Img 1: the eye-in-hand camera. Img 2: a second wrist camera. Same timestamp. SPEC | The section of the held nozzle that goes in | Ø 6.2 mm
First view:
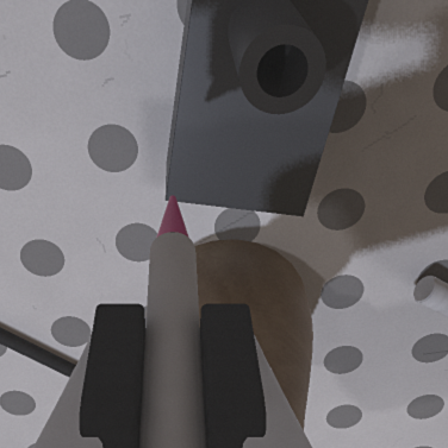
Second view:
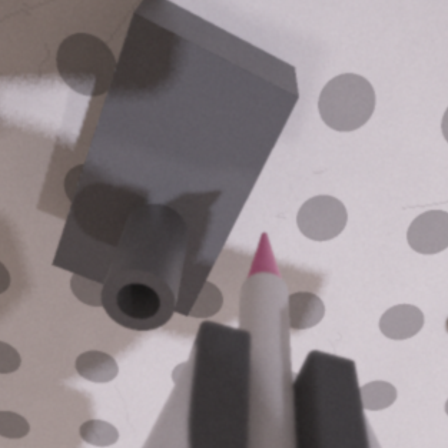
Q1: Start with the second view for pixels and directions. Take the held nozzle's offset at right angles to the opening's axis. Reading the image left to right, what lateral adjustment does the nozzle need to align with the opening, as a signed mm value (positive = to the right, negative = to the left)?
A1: -20.6 mm
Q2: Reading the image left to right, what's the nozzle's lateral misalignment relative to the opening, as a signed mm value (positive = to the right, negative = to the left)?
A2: +20.6 mm
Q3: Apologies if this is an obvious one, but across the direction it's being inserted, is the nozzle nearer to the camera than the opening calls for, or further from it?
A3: nearer
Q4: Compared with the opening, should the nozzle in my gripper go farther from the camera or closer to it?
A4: It should go farther from the camera.
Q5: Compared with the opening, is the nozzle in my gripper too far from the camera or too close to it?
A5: It's too close to the camera.
